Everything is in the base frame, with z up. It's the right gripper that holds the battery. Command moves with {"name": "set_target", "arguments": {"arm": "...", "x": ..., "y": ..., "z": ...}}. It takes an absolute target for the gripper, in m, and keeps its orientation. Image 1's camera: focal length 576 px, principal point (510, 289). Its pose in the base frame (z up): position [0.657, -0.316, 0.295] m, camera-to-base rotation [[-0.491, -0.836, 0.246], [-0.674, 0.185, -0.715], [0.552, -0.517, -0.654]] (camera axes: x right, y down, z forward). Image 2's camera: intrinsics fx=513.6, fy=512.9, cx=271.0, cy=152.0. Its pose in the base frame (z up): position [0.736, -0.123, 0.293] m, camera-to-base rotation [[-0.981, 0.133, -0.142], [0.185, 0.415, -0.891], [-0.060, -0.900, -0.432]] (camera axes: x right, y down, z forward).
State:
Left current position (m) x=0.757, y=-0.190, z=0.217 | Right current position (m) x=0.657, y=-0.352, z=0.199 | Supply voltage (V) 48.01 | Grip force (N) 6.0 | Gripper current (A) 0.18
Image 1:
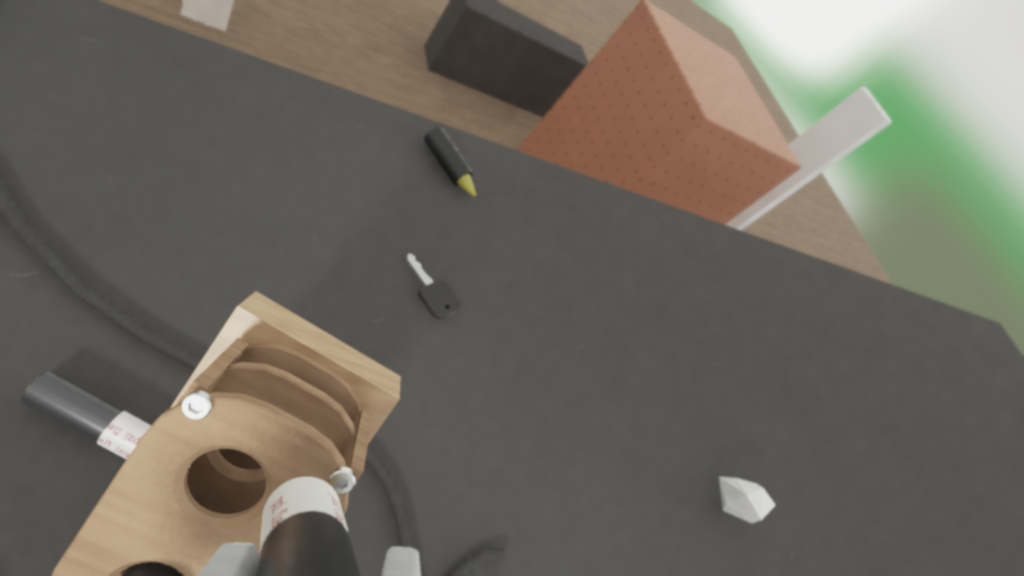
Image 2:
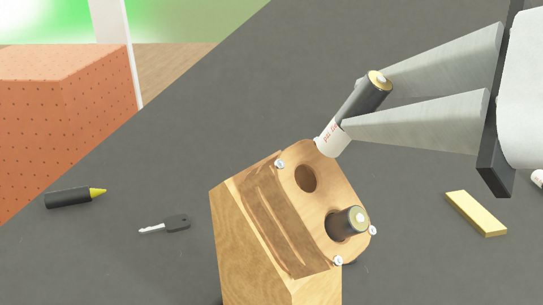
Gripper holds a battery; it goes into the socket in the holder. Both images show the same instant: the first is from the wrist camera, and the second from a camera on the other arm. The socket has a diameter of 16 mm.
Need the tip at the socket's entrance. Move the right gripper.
{"name": "set_target", "arguments": {"arm": "right", "x": 0.670, "y": -0.344, "z": 0.187}}
